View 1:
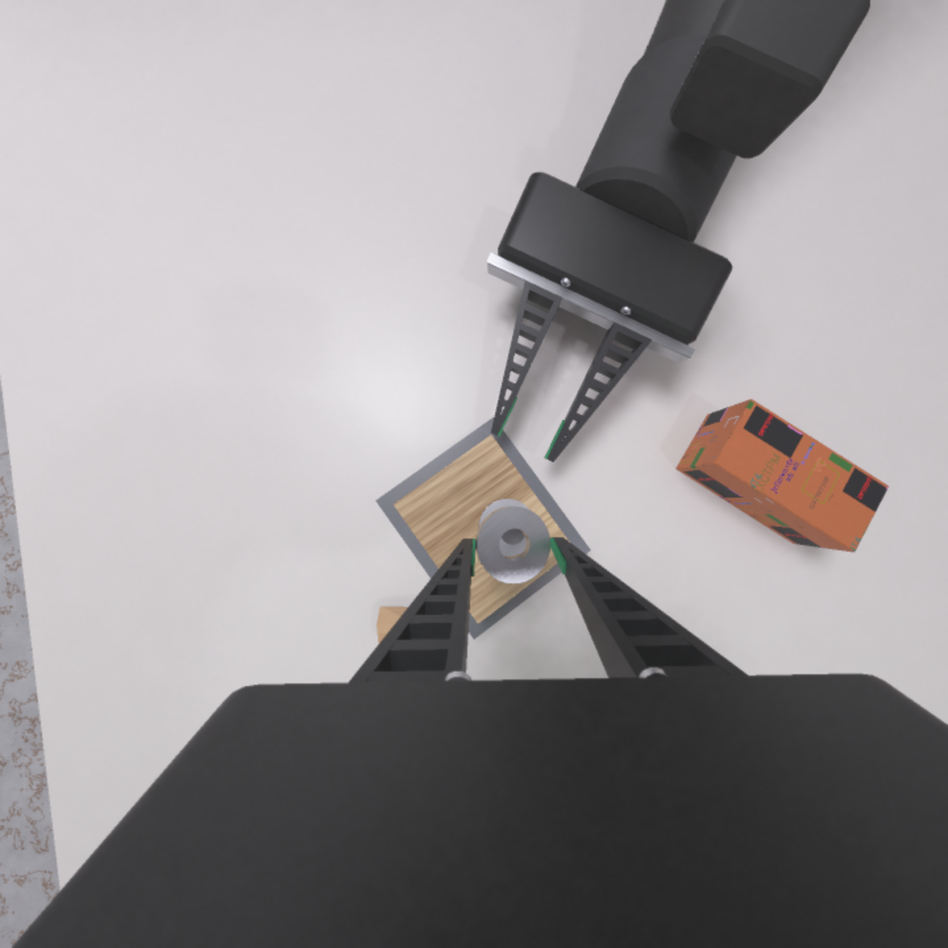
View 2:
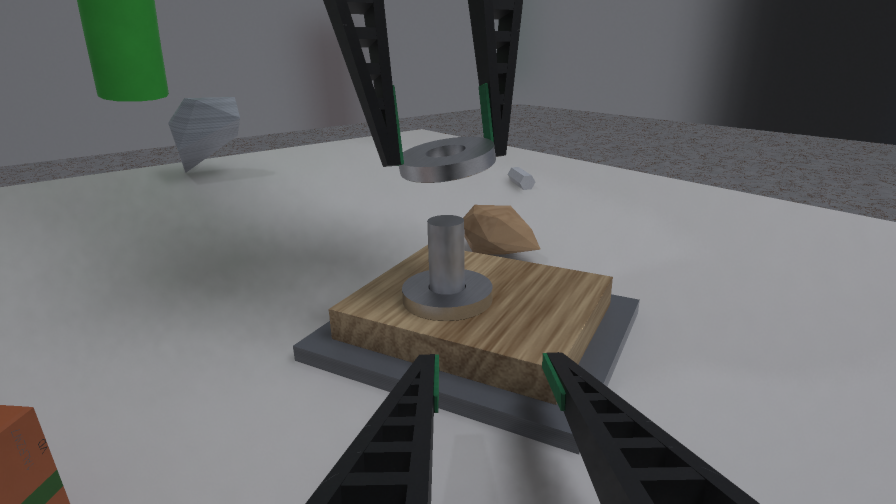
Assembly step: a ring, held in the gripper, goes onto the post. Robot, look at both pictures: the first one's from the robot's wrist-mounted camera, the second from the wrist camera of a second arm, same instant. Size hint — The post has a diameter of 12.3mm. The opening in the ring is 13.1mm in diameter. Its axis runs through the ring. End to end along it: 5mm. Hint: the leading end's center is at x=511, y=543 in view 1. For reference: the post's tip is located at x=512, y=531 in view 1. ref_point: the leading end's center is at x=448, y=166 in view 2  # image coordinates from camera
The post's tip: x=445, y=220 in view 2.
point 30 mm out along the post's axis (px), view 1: x=522, y=539
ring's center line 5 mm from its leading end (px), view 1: x=514, y=544
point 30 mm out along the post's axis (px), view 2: x=443, y=128
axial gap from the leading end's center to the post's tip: 17.4 mm
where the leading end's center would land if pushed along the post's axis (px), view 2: x=449, y=216
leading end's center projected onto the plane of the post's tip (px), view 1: x=507, y=538

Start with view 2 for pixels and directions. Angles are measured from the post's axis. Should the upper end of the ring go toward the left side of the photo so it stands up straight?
No

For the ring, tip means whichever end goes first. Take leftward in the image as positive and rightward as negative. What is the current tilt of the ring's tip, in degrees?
-8°

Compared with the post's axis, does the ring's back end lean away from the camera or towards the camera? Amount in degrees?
4 degrees towards

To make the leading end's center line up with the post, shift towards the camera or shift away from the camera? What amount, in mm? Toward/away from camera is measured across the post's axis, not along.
3.9 mm towards

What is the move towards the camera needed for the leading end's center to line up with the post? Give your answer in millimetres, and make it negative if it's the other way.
3.9
